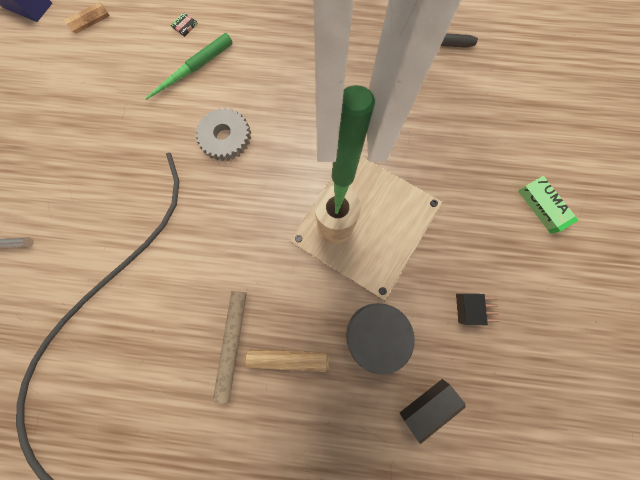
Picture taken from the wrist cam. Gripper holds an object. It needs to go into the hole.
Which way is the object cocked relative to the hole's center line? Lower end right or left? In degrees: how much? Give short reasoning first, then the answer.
Lower end at [336, 212]
50 mm back along its center line: [343, 173]
If it were straight, that would be at [340, 177]
The difference has a component of 2.2 px right
At about 2.4 px/mm, that's 2.2 / 2.4 = 0.9 mm
Its upper end leans asin(0.9 / 50) = 1° that way, so its lower end points left
Final answer: Left, 1°
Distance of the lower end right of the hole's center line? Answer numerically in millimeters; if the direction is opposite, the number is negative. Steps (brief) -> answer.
Lower end at [336, 212], hole at [337, 207]
Gap along the axis ≈ 1.1 mm
Pushed straight in, it lands at [336, 213]
Its miss has a component of 0.5 px left
Scale that way ≈ 1.67 px/mm
Offset = 0.5 / 1.67 = 0.3 mm
Final answer: -0.3
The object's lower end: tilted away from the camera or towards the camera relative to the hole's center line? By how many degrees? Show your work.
Lower end at [336, 212]
50 mm back along its center line: [343, 173]
If it were straight, that would be at [340, 177]
The difference has a component of 4.6 px away from the camera
At about 2.25 px/mm, that's 4.6 / 2.25 = 2.0 mm
Its upper end leans asin(2.0 / 50) = 2° that way, so its lower end points towards the camera
Final answer: Towards, 2°
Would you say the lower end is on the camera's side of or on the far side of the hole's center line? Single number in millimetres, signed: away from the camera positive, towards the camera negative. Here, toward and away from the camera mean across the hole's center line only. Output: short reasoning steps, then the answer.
Lower end at [336, 212], hole at [337, 207]
Gap along the axis ≈ 1.1 mm
Pushed straight in, it lands at [336, 213]
Its miss has a component of 6.2 px towards the camera
Scale that way ≈ 1.6 px/mm
Offset = 6.2 / 1.6 = 3.9 mm
Final answer: -3.9
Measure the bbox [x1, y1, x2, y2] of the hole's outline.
[325, 195, 349, 218]
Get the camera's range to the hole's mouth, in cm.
16.6 cm
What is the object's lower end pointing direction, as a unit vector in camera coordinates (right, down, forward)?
[0.00, 0.23, 0.97]
